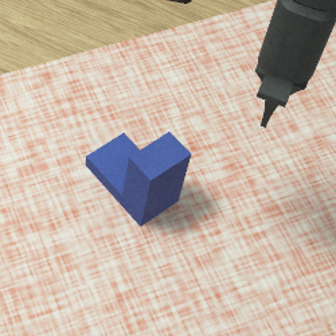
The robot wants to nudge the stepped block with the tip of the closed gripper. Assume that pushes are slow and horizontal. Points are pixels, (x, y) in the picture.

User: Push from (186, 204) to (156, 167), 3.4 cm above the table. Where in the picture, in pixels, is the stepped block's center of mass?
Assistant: (145, 176)

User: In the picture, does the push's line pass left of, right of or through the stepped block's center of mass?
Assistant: Right of it

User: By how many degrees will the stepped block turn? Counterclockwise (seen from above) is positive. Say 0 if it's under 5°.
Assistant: 32
